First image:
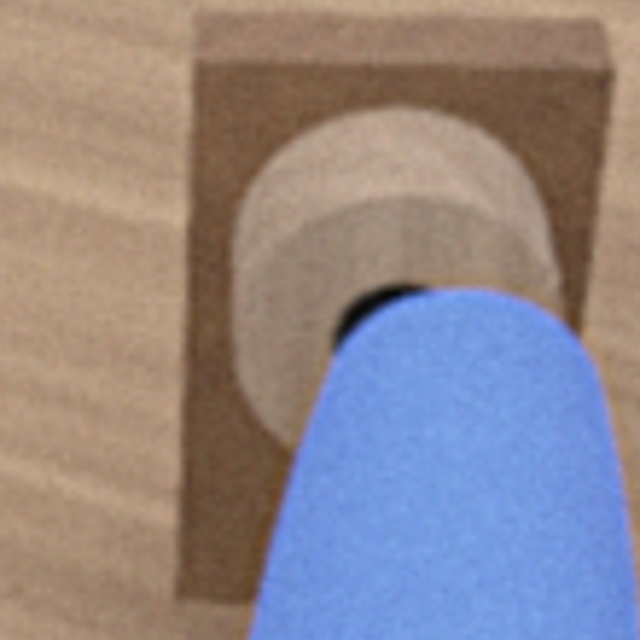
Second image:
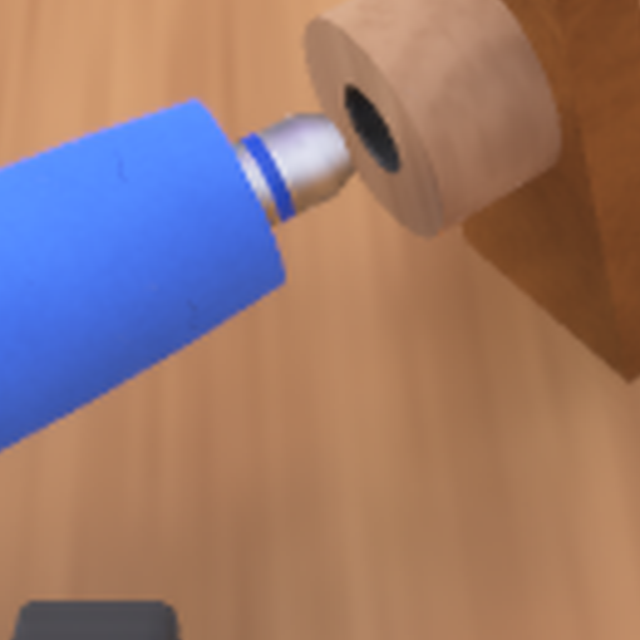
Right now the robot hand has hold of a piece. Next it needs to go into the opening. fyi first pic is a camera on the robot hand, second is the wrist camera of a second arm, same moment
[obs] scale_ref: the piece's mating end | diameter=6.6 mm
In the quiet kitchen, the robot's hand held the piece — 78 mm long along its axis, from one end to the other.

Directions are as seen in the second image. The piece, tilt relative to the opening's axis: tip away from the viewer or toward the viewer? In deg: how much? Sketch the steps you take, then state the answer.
If it were straight, the piece would be seen about 74° from end-on
It's seen about 79° from end-on
Its back end leans 79 - 74 = 5° away from the viewer, so its tip points toward the viewer
=> toward, 5 degrees

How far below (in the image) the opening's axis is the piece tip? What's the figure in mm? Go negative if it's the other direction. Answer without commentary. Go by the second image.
-0.3

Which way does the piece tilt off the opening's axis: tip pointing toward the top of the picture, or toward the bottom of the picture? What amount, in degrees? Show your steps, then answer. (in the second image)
Tip at [337, 144]
20 mm back along its center line: [81, 267]
If it were straight, that would be at [92, 282]
The difference has a component of 18.5 px toward the top of the picture
At about 14.59 px/mm, that's 18.5 / 14.59 = 1.3 mm
Its back end leans asin(1.3 / 20) = 4° that way, so its tip points toward the bottom of the picture
=> down, 4 degrees

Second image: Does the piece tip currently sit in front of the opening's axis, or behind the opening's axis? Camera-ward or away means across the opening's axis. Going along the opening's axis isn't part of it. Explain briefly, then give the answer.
The second image: tip at [337, 144], opening at [371, 129]
The first image: tip at [467, 334], opening at [399, 341]
Let g be the gap along the axis, d the offset away from the second image's camera, and s the offset downward in the second image
s ≈ -0.3 mm
In the second image it looks 2.7 mm out along the axis: 0.95 g + 0.3 d = 2.7
In the first image it looks 3.7 mm across the axis (right is positive): -0.87 d + 0.5 s = 3.7
Solving: g = 4.2 mm, d = -4.4 mm
=> in front
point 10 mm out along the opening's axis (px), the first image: [409, 436]
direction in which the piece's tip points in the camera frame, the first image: [0.16, -0.57, 0.81]
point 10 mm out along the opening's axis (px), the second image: [257, 193]
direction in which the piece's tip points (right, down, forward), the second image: [0.87, -0.43, 0.25]
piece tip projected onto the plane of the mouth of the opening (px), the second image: [385, 117]
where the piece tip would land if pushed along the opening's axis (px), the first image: [462, 296]

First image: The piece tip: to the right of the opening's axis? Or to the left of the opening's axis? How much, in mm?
right, 3.8 mm
